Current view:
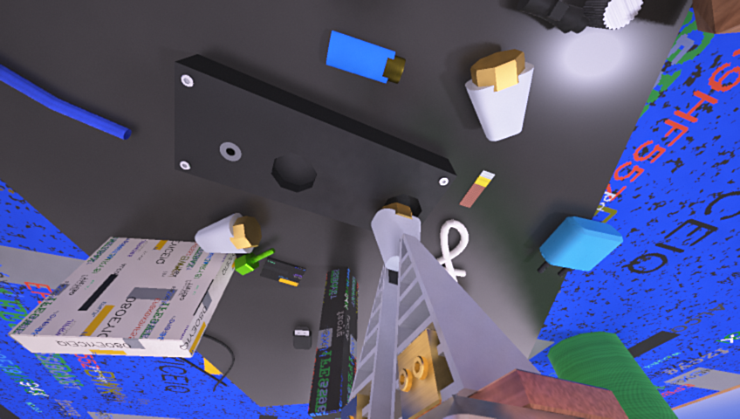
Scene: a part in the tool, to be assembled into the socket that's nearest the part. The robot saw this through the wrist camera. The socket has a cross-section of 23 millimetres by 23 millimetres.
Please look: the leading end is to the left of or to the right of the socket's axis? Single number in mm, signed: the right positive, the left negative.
-4.6
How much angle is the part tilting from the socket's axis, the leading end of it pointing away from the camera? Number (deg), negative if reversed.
-2
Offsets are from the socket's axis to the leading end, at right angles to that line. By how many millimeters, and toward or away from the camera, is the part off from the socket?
2.9 mm away from the camera.
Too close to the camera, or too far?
Too far.
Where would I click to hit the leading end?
(394, 216)
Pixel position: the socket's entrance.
(401, 210)
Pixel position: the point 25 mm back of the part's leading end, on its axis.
(399, 246)
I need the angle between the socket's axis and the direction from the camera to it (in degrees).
39 deg
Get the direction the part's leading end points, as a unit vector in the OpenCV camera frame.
[-0.03, -0.64, 0.77]
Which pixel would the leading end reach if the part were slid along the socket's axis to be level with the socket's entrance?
(394, 215)
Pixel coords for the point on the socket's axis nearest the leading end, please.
(401, 211)
